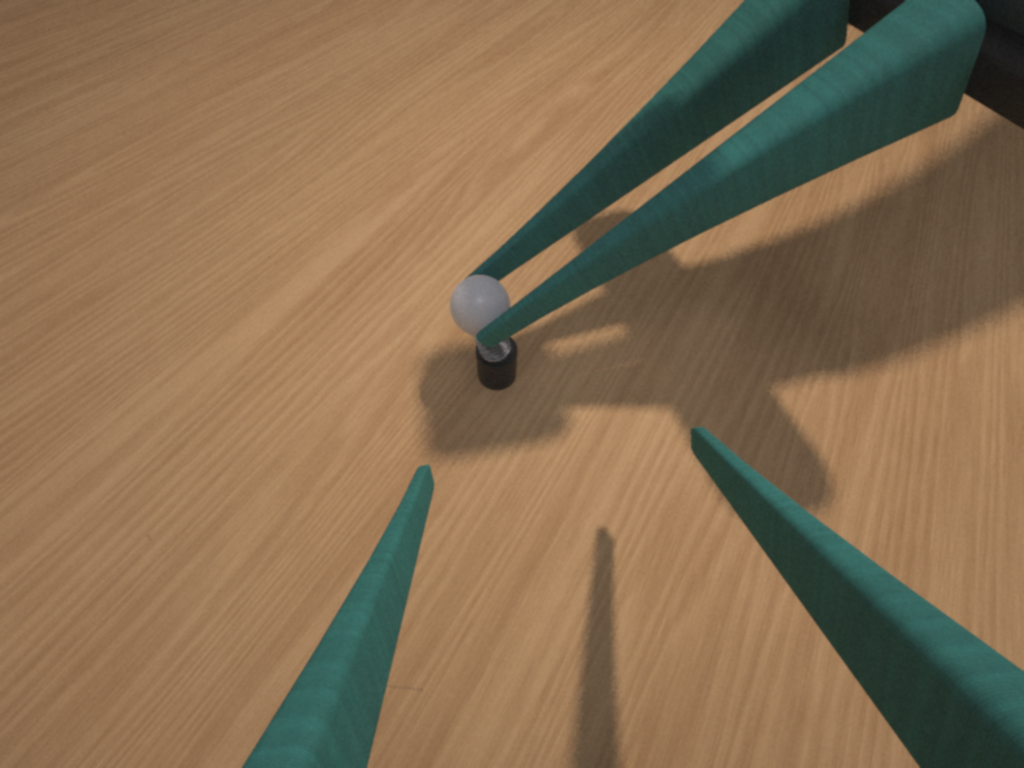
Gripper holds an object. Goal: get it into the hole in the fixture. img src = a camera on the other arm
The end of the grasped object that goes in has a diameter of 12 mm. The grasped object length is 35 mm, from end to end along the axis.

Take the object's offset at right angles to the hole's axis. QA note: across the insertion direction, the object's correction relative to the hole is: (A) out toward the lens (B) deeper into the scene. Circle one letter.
B
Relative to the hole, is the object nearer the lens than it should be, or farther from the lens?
Nearer
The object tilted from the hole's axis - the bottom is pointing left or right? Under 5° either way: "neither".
right
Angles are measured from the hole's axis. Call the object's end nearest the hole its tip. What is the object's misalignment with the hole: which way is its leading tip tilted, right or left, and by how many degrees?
Right, 11 degrees
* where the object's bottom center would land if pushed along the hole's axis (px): (495, 353)
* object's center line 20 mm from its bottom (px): (483, 315)
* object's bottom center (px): (495, 349)
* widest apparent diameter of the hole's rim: 33 px
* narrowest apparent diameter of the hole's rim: 26 px
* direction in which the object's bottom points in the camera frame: [0.18, 0.50, 0.84]
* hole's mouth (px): (496, 349)
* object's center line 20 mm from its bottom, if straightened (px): (494, 314)
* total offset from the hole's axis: 2.0 mm
